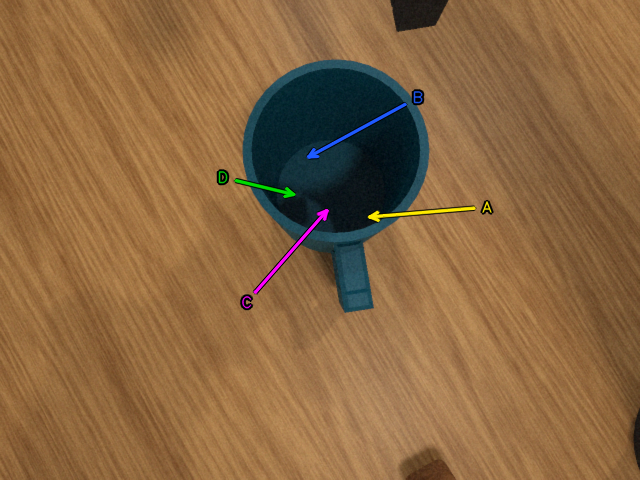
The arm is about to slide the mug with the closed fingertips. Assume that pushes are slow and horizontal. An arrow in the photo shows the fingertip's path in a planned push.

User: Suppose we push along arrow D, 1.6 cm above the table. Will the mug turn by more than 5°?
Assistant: No.

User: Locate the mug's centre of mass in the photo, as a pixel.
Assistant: [334, 191]
